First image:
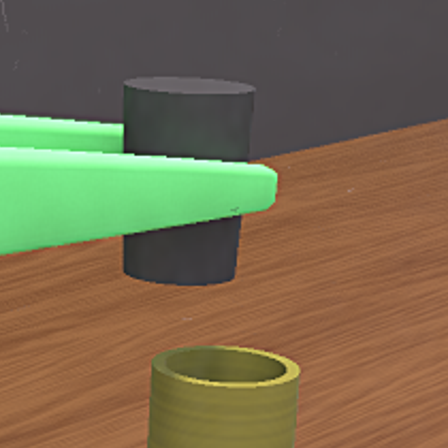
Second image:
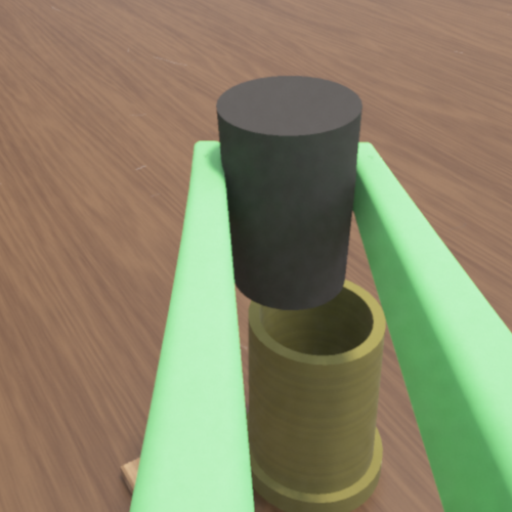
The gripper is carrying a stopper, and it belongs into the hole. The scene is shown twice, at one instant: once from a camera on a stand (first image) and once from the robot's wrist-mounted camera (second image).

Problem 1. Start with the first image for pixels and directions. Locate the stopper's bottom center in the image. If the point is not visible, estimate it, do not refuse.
(179, 273)

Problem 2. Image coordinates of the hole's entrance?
(225, 365)

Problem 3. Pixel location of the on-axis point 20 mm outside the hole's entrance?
(232, 263)

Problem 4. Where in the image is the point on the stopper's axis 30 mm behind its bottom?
(187, 115)

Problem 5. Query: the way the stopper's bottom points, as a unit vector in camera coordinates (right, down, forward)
[-0.04, 0.97, 0.26]

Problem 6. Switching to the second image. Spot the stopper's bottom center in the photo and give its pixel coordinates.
(288, 273)

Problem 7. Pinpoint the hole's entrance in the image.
(315, 315)

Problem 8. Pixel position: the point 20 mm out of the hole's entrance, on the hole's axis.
(319, 235)

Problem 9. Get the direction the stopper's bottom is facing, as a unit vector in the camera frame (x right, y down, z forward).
[0.06, 0.90, 0.43]

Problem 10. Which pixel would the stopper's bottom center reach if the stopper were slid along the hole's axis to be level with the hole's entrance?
(286, 341)

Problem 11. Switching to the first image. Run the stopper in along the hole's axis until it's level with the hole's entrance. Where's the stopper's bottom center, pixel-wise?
(174, 358)

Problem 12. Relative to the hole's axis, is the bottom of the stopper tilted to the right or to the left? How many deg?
0°

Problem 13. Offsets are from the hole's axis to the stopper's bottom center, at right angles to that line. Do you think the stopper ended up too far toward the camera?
No

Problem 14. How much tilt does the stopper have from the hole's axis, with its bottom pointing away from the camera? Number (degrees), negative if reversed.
-1
